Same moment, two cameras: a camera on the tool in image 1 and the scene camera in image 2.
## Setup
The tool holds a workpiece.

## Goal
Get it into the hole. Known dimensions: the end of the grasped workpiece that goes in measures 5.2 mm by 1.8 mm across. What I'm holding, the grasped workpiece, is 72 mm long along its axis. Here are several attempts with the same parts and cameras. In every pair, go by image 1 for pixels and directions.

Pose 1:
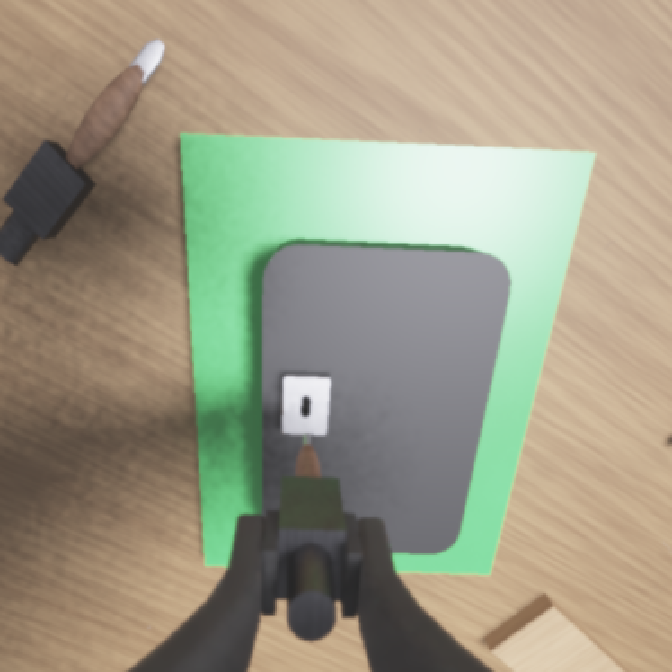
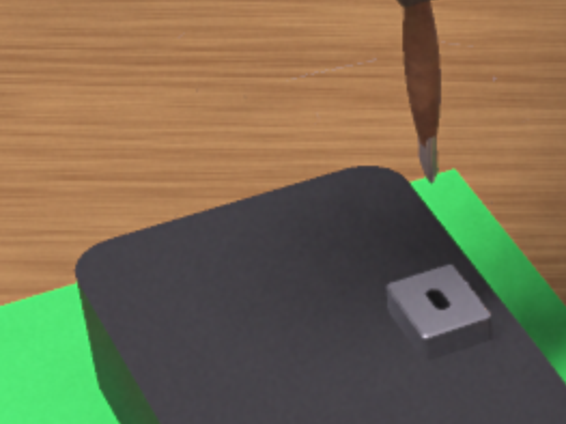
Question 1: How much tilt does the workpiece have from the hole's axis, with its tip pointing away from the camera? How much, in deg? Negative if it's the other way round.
0
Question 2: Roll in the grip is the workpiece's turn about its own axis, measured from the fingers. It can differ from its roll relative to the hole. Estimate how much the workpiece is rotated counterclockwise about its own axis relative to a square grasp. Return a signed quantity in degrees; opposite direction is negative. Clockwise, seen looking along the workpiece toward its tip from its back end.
0
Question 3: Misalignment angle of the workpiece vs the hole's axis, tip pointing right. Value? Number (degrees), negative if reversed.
0
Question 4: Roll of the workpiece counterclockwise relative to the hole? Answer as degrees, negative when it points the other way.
0
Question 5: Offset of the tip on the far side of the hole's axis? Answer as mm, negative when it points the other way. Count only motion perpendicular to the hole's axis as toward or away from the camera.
0
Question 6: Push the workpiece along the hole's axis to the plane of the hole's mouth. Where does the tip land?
(305, 406)

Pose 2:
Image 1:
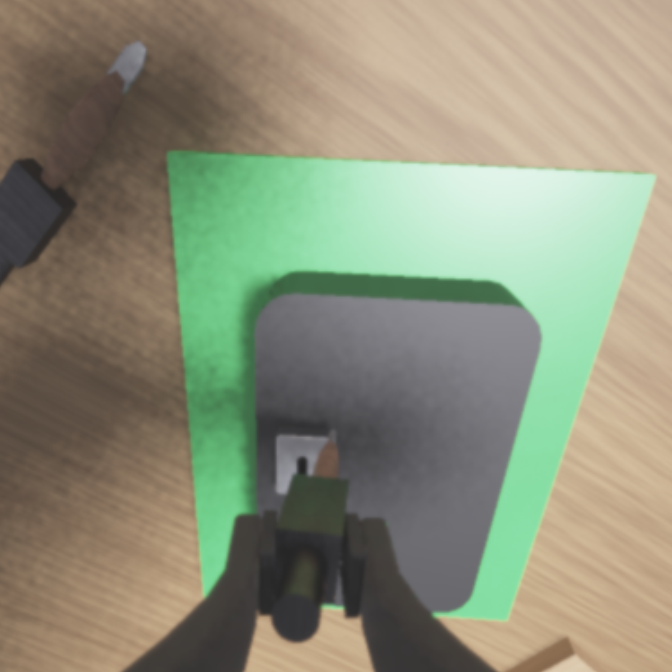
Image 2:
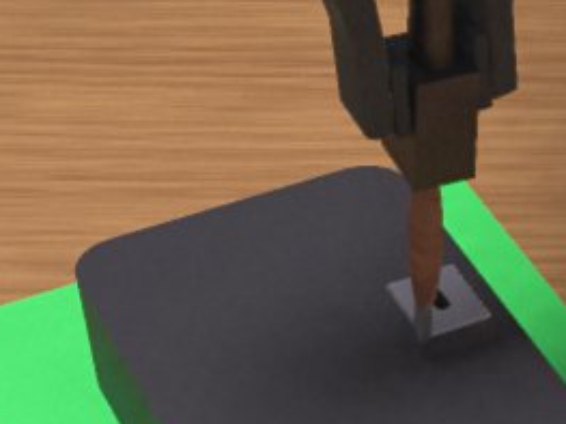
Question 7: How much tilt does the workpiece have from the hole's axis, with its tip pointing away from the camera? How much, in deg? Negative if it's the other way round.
4
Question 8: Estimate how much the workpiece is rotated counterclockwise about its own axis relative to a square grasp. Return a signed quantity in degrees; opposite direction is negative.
-1
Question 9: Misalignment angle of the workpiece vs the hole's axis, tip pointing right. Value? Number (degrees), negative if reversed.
4
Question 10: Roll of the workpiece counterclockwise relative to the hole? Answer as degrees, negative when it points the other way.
-1
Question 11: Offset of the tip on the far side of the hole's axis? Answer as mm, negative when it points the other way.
-10
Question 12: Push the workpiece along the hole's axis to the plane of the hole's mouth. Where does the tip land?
(333, 435)

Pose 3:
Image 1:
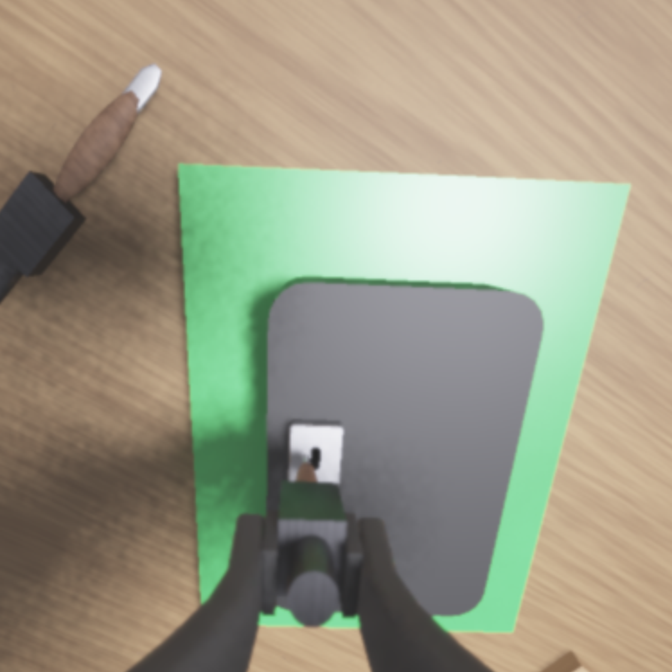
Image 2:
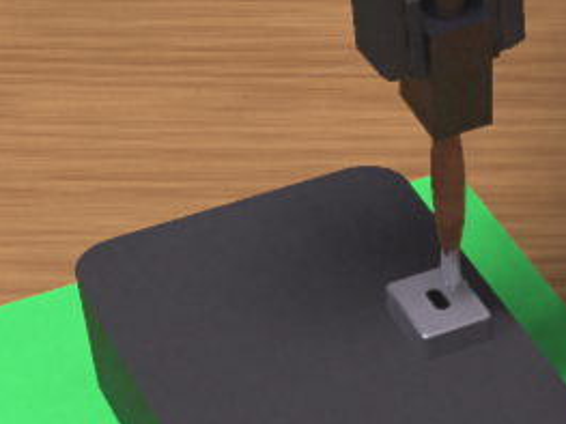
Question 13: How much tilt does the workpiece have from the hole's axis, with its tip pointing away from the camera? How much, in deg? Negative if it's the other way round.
4
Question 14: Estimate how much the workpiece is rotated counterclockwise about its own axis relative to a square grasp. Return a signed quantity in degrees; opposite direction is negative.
0
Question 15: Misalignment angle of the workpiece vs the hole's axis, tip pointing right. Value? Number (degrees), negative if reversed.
-1
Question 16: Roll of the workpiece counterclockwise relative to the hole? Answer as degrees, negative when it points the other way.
0
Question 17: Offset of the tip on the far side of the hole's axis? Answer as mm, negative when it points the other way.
0
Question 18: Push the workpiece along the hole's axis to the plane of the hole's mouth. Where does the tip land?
(304, 458)

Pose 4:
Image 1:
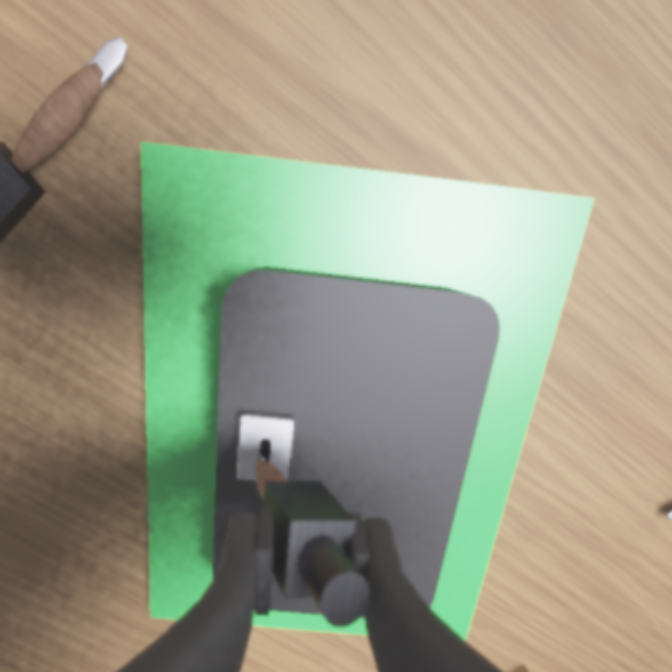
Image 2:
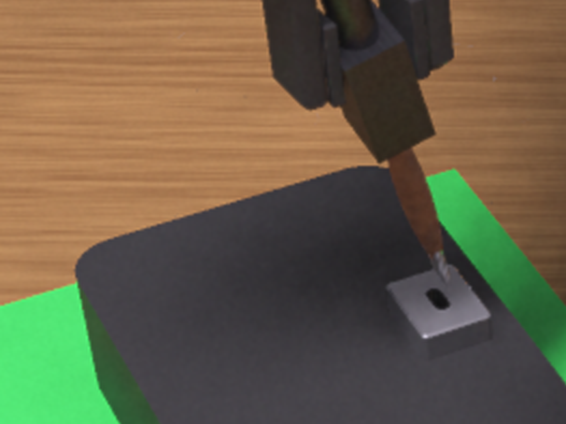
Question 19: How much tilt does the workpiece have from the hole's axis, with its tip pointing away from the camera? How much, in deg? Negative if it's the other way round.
5
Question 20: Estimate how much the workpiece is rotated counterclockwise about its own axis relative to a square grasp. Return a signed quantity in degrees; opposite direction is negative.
-3
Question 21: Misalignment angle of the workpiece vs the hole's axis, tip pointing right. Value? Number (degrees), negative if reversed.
-13
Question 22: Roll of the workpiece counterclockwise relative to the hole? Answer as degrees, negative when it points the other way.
0
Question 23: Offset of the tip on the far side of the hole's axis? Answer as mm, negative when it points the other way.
2
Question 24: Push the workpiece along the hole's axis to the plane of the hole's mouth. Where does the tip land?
(254, 456)
